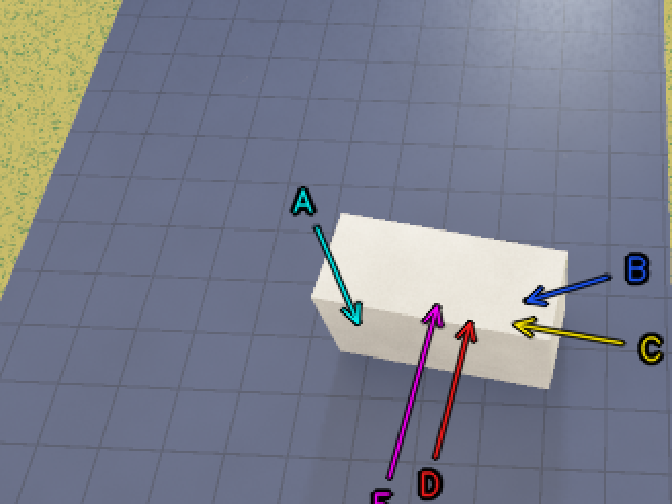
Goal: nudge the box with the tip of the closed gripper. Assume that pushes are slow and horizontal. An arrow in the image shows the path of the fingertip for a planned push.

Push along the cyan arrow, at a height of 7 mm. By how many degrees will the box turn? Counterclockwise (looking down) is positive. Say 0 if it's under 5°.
18
